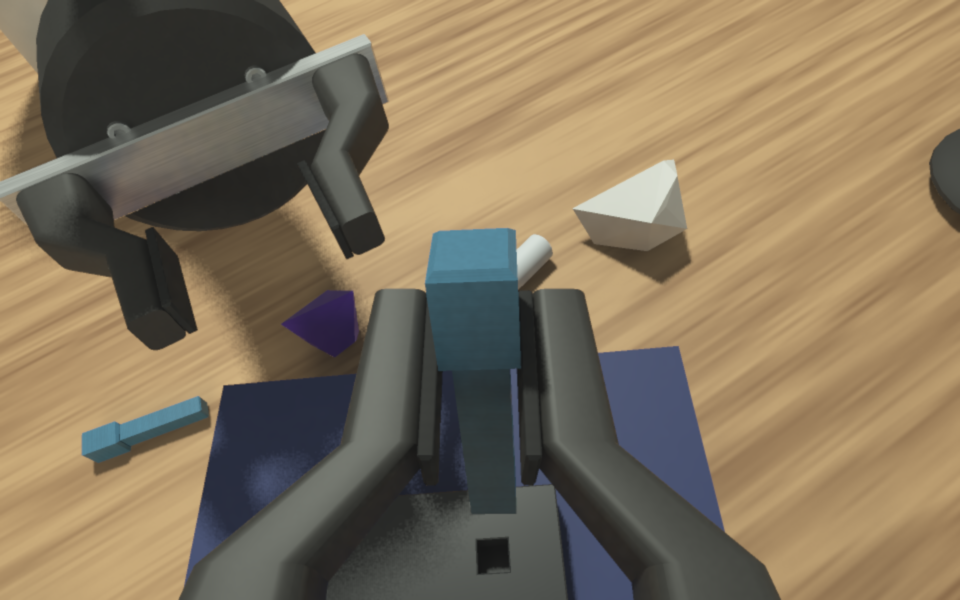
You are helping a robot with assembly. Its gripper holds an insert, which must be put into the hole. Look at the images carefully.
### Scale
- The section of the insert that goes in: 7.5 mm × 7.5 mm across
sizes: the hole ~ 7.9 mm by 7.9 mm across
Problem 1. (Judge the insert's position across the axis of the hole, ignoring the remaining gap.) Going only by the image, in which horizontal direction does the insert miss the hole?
Rightward
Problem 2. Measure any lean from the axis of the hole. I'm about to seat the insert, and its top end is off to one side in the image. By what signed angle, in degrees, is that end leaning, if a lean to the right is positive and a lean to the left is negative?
2°
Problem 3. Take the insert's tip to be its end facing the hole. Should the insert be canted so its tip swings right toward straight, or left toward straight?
Right
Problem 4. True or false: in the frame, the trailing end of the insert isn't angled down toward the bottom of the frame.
True
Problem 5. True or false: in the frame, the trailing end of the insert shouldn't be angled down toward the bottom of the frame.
False
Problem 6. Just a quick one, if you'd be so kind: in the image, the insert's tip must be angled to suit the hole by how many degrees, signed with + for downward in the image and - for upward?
-19°
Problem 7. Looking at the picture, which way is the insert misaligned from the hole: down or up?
Up
